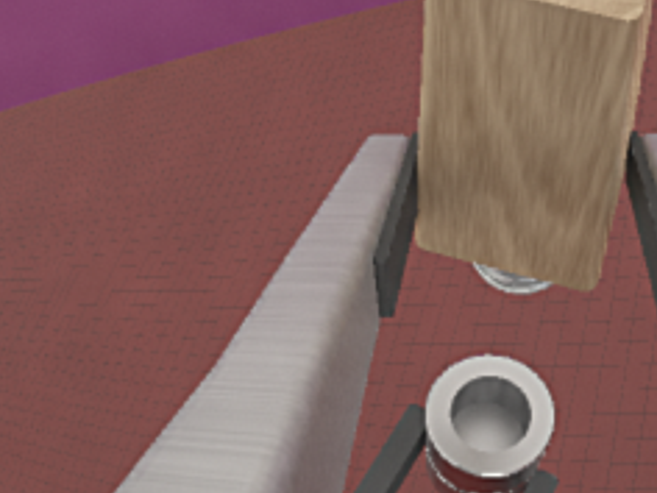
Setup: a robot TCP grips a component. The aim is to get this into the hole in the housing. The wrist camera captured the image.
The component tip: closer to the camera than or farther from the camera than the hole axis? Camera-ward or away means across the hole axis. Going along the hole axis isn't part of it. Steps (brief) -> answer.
Leading end at [520, 249], hole at [491, 413]
Gap along the axis ≈ 54.4 mm
Pushed straight in, it lands at [494, 376]
Its miss has a component of 37.2 px farther from the camera
Scale that way ≈ 4.42 px/mm
Offset = 37.2 / 4.42 = 8.4 mm
=> farther
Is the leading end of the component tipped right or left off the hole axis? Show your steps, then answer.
Leading end at [520, 249]
50 mm back along its center line: [543, 30]
If it were straight, that would be at [566, 17]
The difference has a component of 19.4 px left
At about 9.37 px/mm, that's 19.4 / 9.37 = 2.1 mm
Its back end leans asin(2.1 / 50) = 2° that way, so its leading end points right
=> right
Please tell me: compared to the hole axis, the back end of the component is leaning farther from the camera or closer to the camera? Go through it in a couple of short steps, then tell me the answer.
Leading end at [520, 249]
50 mm back along its center line: [543, 30]
If it were straight, that would be at [566, 17]
The difference has a component of 15.7 px closer to the camera
At about 6.49 px/mm, that's 15.7 / 6.49 = 2.4 mm
Its back end leans asin(2.4 / 50) = 3° that way, so its leading end points farther from the camera
=> closer
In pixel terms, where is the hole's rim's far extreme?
[498, 376]
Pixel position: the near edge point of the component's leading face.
[511, 291]
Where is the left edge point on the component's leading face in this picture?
[474, 241]
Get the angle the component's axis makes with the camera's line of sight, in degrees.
28°
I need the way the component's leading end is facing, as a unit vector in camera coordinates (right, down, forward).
[-0.04, 0.56, 0.83]
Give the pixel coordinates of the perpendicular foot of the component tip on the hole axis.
[516, 298]
